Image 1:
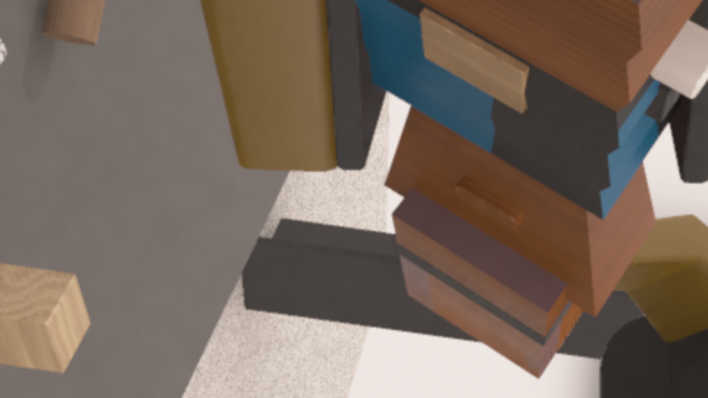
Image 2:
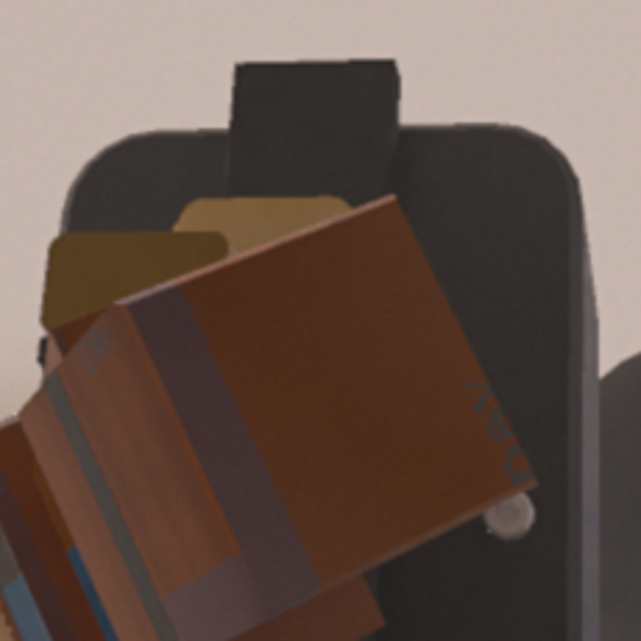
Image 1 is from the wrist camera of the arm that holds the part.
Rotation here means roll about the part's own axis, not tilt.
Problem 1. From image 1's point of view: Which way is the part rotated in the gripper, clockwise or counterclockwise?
Clockwise

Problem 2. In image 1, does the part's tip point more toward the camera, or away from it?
Away
